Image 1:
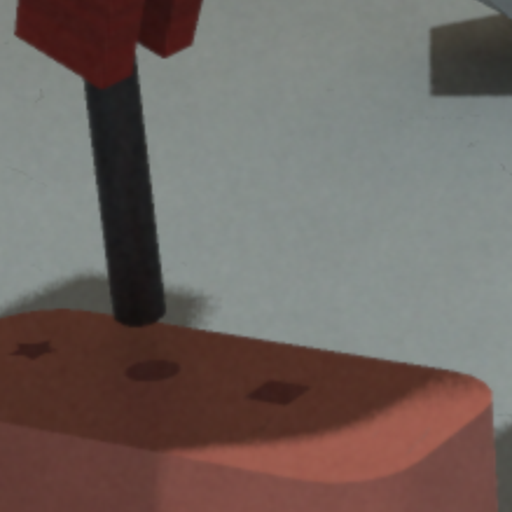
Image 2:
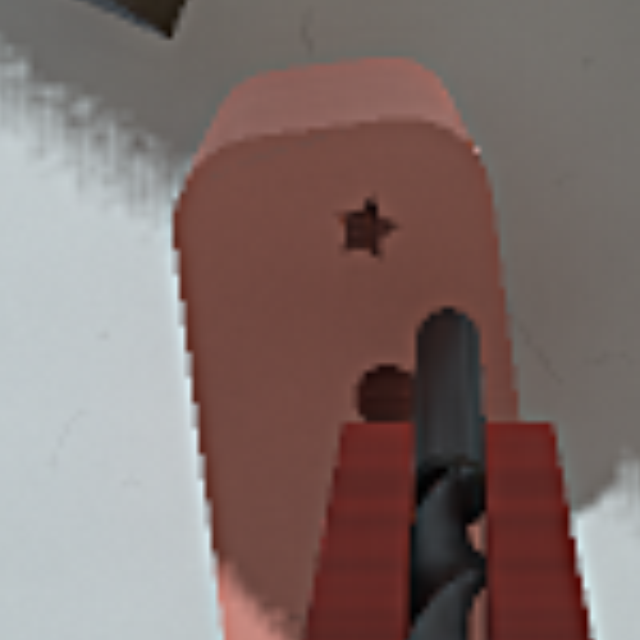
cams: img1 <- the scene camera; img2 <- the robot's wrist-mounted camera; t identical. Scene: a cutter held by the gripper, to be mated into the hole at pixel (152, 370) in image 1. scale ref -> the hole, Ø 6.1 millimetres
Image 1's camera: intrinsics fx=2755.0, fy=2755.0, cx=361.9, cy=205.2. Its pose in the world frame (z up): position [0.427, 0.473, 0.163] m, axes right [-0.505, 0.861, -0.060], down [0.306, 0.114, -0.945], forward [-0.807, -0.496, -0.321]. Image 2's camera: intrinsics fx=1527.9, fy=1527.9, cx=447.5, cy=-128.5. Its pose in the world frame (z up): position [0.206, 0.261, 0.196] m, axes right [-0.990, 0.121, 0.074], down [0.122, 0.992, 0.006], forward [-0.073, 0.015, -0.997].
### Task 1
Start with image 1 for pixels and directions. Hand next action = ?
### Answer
Swing the cutter's rear end 4° to the far side, pivoting on its leading end. Move the cutter 0.8 mm right and 8.4 mm to the near side. Then slide it straight in.
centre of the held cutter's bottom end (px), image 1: (140,317)
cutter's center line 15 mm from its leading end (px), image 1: (124,191)
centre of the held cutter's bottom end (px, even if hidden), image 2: (448,337)
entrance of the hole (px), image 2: (386,397)
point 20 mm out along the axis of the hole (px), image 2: (395,484)
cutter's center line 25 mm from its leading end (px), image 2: (448,452)
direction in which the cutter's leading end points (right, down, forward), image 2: [0.00, -0.04, 1.00]
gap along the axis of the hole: 2.9 mm
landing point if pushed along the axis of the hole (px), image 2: (445,327)
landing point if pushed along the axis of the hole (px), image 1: (142,343)
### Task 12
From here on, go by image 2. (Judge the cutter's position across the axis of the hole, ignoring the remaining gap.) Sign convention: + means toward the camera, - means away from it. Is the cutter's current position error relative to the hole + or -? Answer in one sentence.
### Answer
The error is +.
